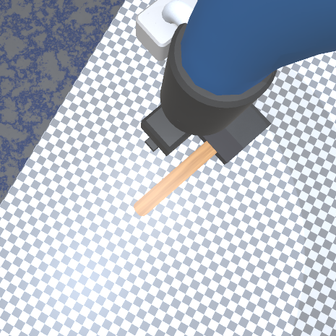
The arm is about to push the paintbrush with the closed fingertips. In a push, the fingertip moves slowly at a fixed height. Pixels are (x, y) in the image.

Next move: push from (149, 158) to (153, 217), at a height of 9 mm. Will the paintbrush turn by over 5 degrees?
Yes
